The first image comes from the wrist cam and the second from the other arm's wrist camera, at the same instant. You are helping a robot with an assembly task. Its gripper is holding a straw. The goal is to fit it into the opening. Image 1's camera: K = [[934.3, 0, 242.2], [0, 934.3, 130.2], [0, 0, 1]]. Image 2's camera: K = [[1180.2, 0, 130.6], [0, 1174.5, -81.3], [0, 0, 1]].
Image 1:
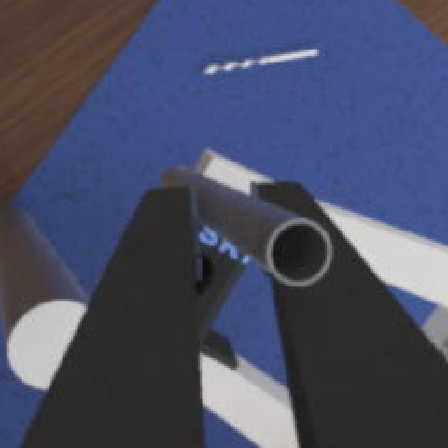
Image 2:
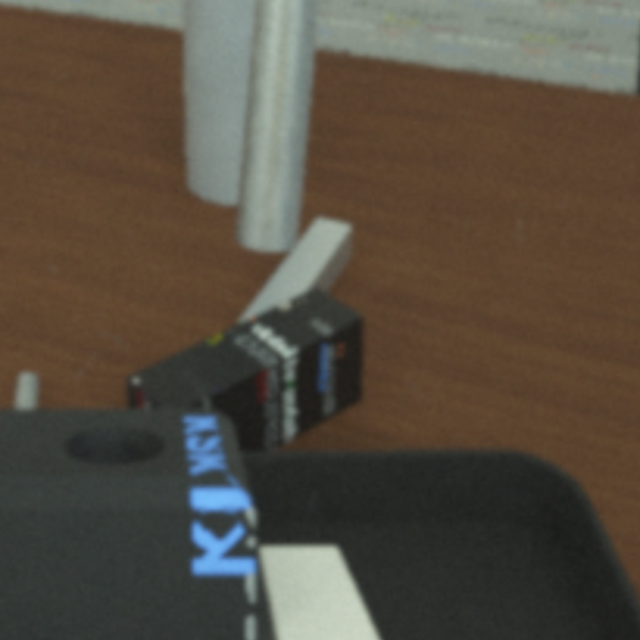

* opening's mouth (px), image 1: x=190, y=273
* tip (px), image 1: x=177, y=183
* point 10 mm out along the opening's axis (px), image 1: x=190, y=282
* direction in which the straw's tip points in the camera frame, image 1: [-0.22, -0.03, 0.98]
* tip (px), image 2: x=265, y=241
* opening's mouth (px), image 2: x=114, y=445
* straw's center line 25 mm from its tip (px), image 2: x=284, y=36
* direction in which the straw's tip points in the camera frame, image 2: [-0.08, 1.00, 0.05]
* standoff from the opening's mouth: 19.1 mm
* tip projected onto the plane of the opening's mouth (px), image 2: x=267, y=404
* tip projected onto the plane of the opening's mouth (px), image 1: x=177, y=175

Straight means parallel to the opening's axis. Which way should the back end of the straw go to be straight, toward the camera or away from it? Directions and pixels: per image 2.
Away from the camera, by 7°.

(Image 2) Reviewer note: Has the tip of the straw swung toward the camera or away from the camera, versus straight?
The tip has swung 7° away from the camera.

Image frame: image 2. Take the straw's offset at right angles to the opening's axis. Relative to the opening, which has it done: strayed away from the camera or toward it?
away

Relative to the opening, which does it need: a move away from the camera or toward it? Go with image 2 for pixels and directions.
toward

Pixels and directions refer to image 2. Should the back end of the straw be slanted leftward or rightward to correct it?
It should be slanted leftward.

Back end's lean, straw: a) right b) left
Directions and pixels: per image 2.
a

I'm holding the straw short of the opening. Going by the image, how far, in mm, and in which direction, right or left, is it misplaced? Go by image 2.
17.3 mm, right
